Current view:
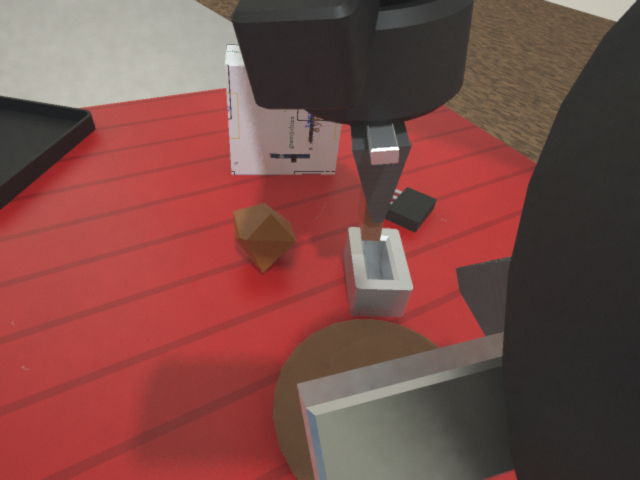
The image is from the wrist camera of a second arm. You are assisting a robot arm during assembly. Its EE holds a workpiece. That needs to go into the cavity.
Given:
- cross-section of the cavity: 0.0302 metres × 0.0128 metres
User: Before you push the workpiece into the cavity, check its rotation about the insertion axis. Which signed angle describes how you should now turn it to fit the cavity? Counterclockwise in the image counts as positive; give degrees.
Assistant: +3°

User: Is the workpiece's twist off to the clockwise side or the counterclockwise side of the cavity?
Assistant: clockwise

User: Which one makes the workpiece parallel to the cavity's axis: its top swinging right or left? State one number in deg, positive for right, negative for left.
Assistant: 4

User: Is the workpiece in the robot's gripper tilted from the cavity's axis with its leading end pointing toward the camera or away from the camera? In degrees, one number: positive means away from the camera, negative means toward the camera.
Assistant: -2

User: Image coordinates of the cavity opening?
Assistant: (378, 256)

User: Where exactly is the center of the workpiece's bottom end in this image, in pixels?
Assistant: (368, 224)

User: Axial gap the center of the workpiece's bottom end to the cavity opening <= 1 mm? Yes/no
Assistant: No

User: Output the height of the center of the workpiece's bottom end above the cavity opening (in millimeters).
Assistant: 21.2 mm

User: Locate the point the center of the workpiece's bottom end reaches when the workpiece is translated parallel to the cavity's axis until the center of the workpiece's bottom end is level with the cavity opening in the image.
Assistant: (362, 254)

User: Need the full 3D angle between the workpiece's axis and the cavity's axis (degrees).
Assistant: 5°
